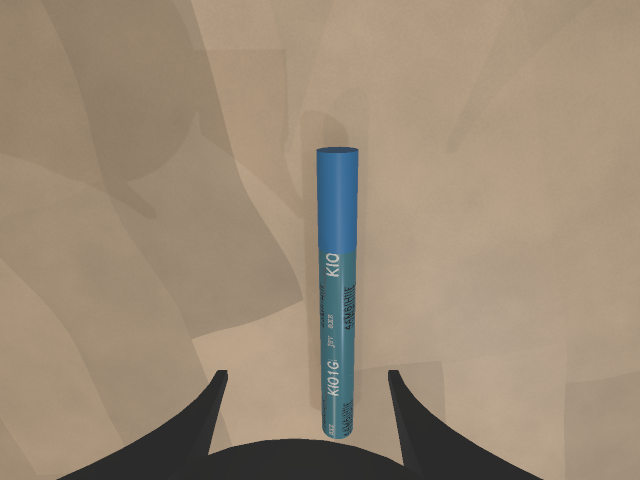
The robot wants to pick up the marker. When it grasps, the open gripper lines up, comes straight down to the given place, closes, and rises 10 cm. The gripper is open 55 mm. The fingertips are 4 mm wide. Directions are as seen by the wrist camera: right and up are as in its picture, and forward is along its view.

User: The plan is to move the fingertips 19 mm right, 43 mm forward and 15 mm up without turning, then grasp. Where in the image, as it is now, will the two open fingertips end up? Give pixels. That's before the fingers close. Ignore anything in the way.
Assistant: (291, 308) and (412, 308)

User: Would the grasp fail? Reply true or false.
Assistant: false
